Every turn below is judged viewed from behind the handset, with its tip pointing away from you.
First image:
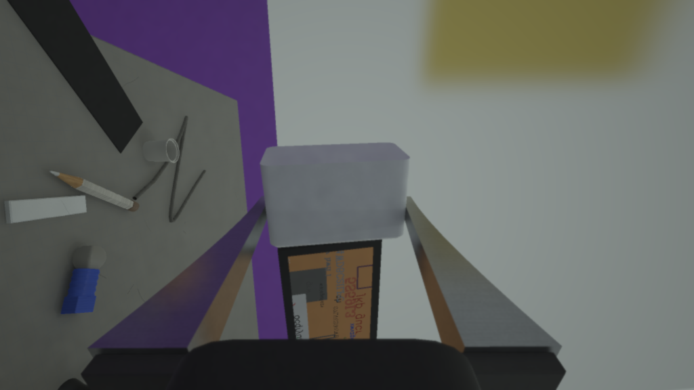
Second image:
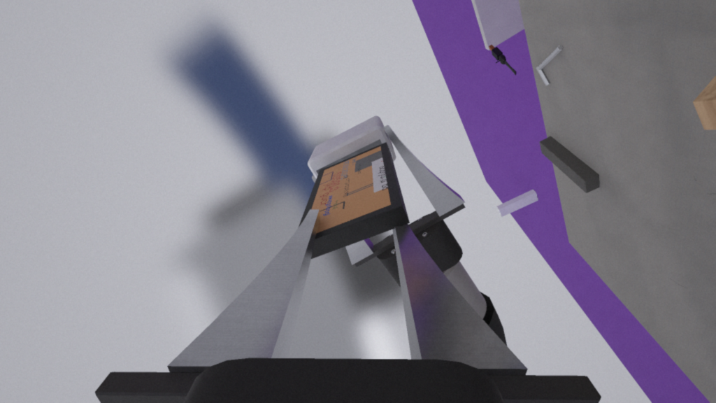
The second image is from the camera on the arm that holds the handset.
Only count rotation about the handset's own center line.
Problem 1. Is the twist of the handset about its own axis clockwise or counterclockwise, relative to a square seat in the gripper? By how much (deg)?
counterclockwise, 24 degrees

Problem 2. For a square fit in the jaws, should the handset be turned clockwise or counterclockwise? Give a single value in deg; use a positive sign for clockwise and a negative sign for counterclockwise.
24
